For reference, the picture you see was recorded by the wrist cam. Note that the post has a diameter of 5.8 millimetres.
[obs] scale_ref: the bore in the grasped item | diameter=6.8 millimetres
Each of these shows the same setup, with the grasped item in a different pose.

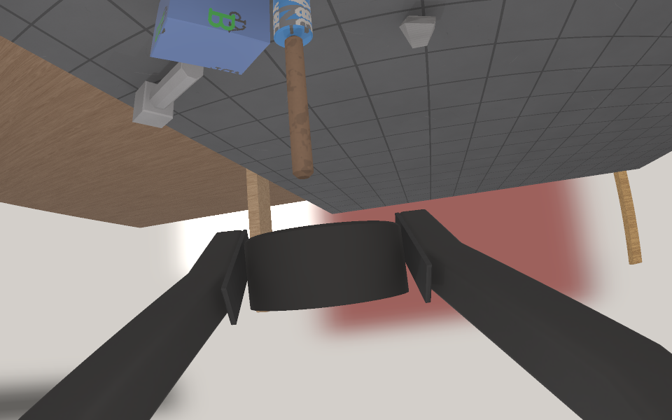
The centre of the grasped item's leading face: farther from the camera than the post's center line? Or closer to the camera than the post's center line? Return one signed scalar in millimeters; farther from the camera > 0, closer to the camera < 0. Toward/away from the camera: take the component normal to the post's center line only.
0.6
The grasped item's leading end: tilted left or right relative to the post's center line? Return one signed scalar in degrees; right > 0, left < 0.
-0.8
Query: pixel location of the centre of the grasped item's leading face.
(322, 234)
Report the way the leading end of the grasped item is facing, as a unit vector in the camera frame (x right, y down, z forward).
[-0.12, -0.98, 0.18]

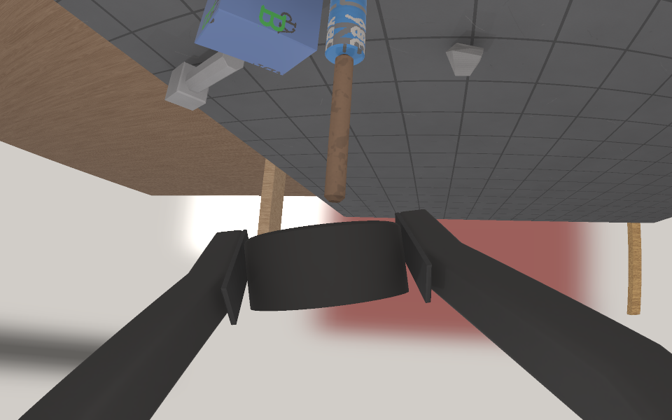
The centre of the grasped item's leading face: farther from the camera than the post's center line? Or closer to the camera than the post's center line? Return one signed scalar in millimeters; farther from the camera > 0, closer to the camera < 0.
-1.5
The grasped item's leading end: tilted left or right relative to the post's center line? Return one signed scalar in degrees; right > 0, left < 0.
-10.6
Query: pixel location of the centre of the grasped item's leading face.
(322, 234)
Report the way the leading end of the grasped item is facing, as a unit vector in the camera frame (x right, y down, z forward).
[-0.12, -0.98, 0.18]

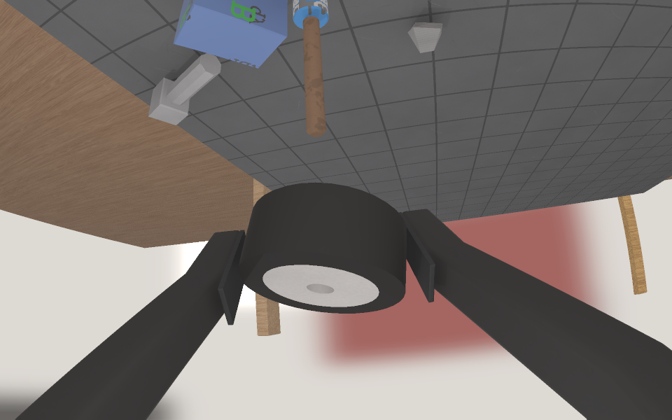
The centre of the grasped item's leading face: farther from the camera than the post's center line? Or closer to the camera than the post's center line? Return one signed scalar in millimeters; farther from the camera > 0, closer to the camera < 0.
0.5
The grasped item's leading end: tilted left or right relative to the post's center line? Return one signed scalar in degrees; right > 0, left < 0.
10.1
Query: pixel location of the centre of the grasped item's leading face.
(328, 227)
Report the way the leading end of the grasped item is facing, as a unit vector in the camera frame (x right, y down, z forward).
[0.11, -0.84, 0.53]

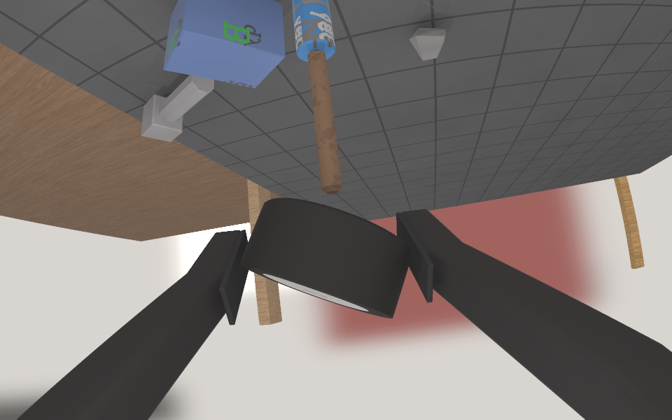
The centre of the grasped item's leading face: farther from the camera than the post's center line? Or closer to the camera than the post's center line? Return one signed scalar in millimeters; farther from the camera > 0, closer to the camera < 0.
-0.1
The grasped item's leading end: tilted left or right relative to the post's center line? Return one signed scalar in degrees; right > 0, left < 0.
25.4
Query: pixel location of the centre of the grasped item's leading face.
(337, 231)
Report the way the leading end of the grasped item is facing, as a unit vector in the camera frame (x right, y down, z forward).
[0.32, -0.90, 0.28]

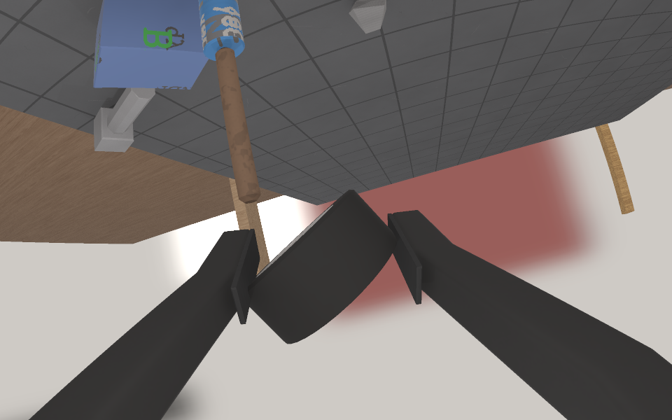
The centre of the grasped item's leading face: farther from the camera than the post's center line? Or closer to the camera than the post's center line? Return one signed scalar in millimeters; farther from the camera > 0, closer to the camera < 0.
5.6
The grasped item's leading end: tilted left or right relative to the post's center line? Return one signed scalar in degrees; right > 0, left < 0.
-30.2
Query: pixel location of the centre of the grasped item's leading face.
(294, 240)
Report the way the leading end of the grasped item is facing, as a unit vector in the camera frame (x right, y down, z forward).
[-0.68, -0.73, -0.04]
